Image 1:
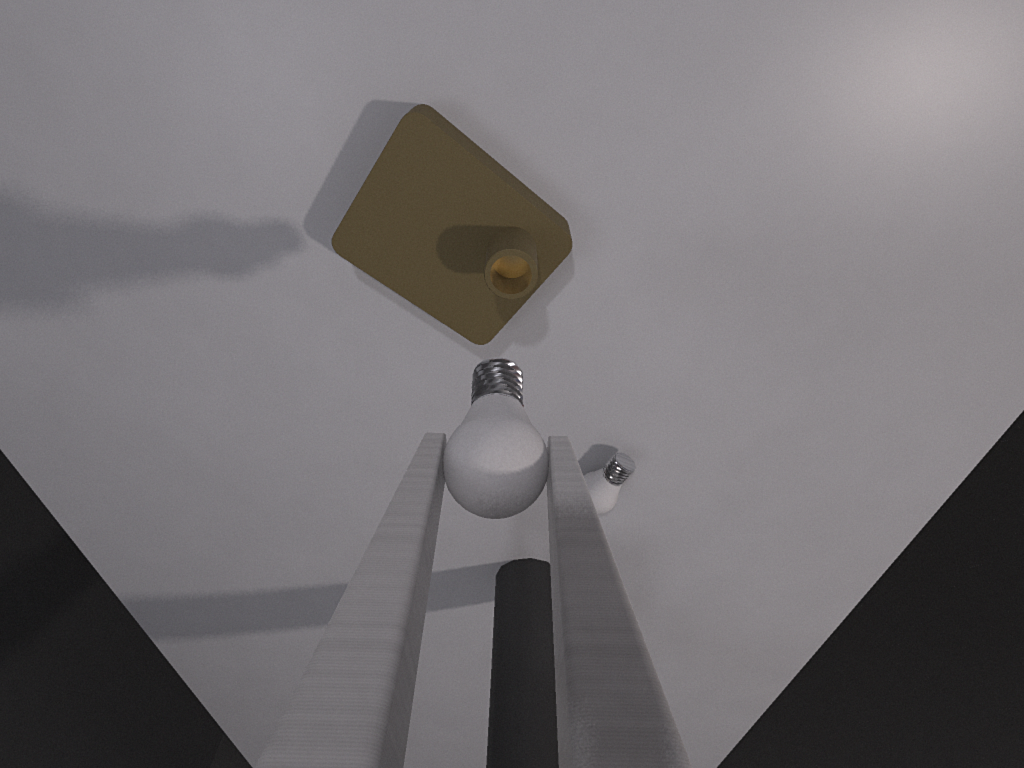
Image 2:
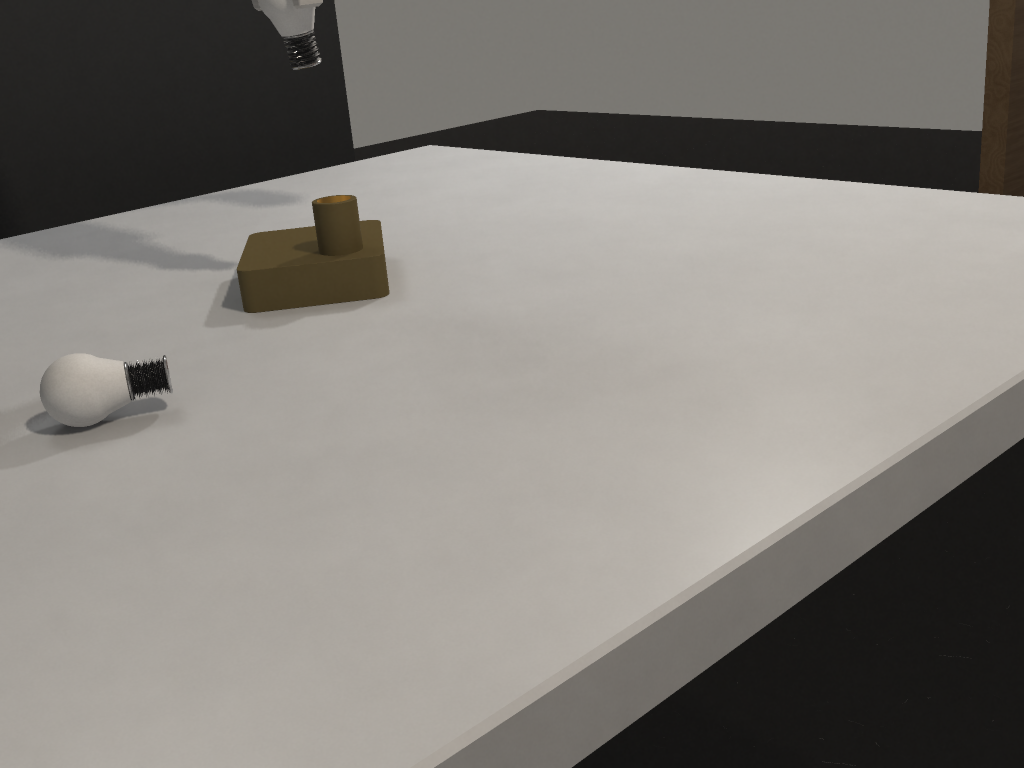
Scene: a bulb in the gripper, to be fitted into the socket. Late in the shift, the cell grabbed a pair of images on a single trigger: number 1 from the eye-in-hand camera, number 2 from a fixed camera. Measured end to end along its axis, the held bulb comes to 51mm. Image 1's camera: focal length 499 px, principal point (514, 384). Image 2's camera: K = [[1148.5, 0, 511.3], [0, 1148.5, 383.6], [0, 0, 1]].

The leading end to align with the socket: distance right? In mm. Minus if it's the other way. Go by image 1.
3.0
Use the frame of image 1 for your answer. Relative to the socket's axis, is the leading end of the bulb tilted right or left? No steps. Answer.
Left
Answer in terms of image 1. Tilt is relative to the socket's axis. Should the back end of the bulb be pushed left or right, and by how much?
Left, 2°
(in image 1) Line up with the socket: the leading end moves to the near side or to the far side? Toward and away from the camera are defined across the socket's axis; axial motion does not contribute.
Near side
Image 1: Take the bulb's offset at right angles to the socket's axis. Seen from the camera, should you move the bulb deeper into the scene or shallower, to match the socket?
Shallower
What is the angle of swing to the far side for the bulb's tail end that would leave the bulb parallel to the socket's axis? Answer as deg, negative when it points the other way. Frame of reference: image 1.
-10
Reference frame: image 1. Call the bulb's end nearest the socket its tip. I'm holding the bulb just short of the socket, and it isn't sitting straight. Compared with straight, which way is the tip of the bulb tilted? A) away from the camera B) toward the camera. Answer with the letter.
B
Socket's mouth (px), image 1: (510, 275)
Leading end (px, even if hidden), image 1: (497, 374)
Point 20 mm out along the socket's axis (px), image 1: (510, 295)
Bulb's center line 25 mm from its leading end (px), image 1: (496, 433)
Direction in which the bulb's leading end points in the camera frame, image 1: [-0.01, -0.73, 0.69]
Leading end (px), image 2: (306, 65)
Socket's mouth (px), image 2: (334, 199)
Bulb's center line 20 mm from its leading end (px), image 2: (295, 26)
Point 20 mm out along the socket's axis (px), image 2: (328, 162)
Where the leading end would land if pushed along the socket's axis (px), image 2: (325, 200)
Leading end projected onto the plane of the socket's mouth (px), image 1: (503, 281)
